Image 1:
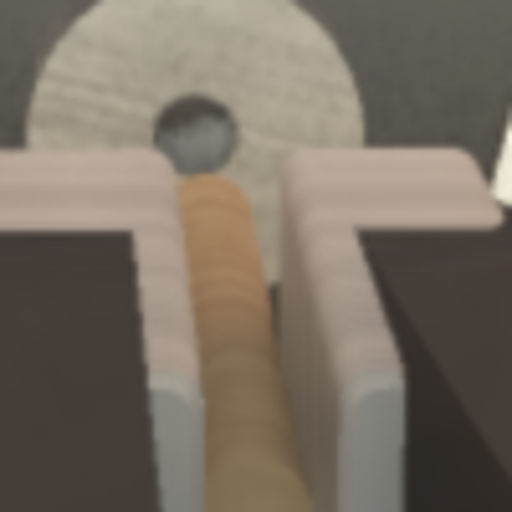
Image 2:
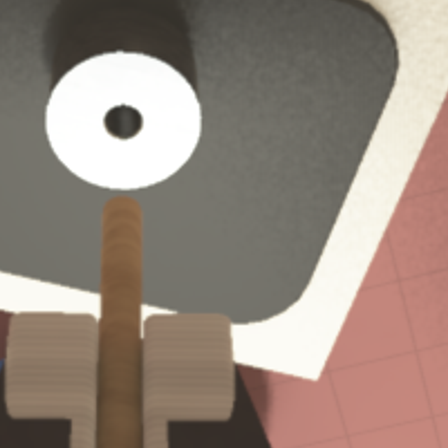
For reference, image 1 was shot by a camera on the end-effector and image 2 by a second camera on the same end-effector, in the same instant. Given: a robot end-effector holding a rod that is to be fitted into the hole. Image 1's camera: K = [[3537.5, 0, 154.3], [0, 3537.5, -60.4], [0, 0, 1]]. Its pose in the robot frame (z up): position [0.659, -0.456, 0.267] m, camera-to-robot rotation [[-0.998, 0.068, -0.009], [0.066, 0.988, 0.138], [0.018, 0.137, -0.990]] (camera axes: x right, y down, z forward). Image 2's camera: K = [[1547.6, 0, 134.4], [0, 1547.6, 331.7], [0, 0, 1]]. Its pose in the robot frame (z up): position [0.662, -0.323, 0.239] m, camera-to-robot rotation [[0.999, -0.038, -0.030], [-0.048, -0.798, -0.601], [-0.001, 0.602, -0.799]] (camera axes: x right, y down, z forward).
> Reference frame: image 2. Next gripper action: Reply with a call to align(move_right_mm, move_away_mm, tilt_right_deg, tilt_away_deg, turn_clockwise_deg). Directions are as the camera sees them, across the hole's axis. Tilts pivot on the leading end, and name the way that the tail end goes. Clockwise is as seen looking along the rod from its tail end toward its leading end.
align(0.0, 0.0, 0, 0, 0)
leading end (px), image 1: (207, 216)
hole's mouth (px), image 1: (195, 138)
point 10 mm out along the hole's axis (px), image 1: (201, 174)
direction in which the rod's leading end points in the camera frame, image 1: [-0.02, -0.14, 0.99]
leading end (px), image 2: (122, 212)
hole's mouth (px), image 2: (123, 122)
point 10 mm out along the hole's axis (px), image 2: (122, 164)
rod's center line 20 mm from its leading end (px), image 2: (120, 316)
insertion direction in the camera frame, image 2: [0.00, -0.60, 0.80]
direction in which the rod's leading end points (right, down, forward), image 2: [0.00, -0.60, 0.80]
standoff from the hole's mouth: 21 mm
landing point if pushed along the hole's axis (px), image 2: (123, 122)
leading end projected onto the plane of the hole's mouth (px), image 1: (195, 138)
